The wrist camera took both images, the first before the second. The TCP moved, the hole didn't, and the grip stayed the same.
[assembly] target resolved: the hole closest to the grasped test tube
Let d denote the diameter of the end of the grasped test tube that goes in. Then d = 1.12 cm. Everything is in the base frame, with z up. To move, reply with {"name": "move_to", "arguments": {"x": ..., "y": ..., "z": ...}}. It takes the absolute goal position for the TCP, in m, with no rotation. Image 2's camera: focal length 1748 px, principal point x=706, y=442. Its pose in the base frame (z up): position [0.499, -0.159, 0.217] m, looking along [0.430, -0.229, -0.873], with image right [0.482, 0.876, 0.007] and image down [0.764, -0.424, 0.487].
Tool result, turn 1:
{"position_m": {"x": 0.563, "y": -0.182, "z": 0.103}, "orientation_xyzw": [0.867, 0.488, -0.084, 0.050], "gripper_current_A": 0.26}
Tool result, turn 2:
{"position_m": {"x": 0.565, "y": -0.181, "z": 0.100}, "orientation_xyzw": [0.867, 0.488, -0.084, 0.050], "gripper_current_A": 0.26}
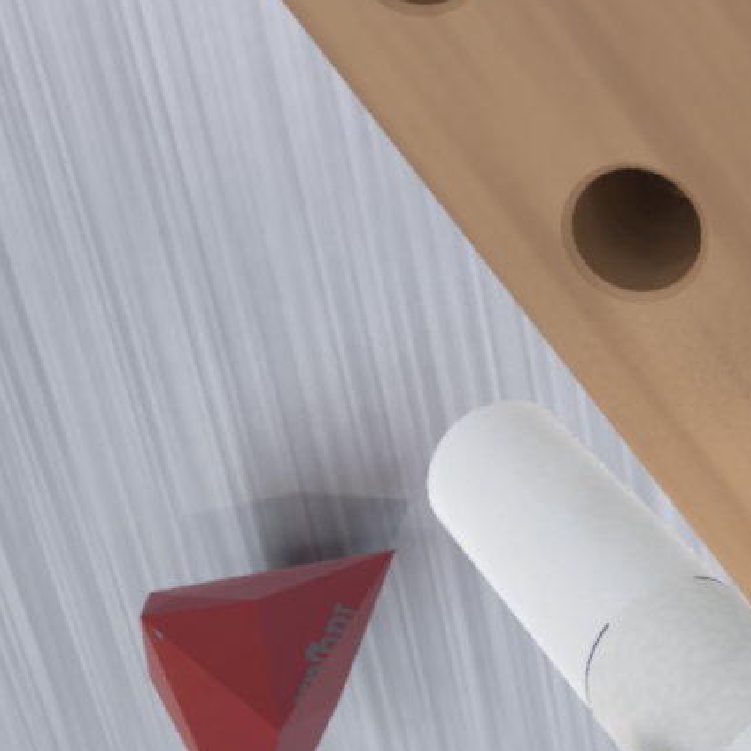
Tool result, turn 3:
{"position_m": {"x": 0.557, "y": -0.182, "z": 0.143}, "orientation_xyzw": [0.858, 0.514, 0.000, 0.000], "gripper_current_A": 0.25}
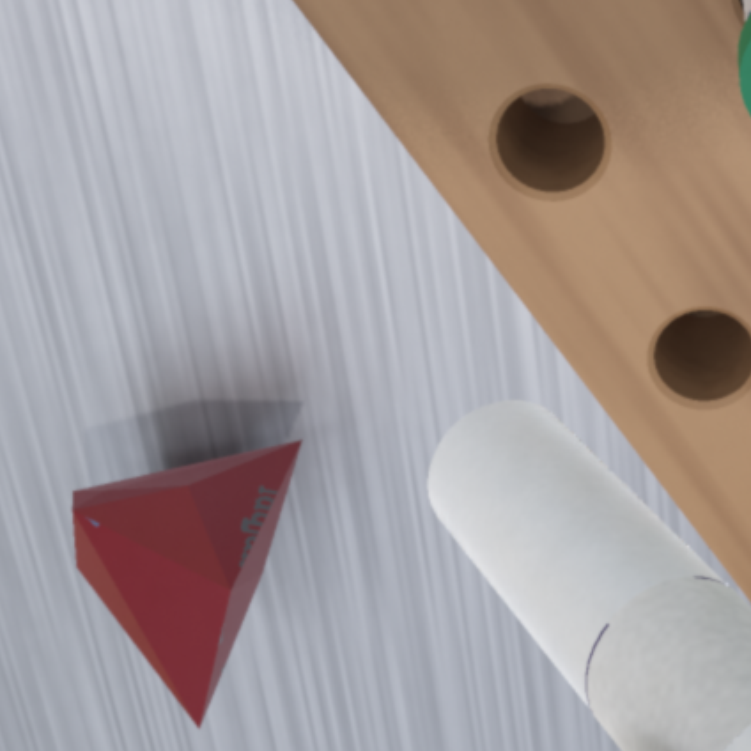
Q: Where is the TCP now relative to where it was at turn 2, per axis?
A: {"x": -0.008, "y": -0.001, "z": 0.043}

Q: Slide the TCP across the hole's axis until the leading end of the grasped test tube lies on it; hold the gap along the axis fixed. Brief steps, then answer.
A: Now at {"x": 0.557, "y": -0.182, "z": 0.143}
Move by {"x": 0.002, "y": -0.003, "z": 0.000}
x: 0.557 + 0.002 = 0.559
y: -0.182 - 0.003 = -0.185
z: 0.143 + 0.000 = 0.143
=> {"name": "move_to", "arguments": {"x": 0.559, "y": -0.185, "z": 0.143}}

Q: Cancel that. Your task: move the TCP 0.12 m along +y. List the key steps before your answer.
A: Now at {"x": 0.557, "y": -0.182, "z": 0.143}
Move by {"x": 0.000, "y": 0.120, "z": 0.000}
x: 0.557 + 0.000 = 0.557
y: -0.182 + 0.120 = -0.062
z: 0.143 + 0.000 = 0.143
=> {"name": "move_to", "arguments": {"x": 0.557, "y": -0.062, "z": 0.143}}
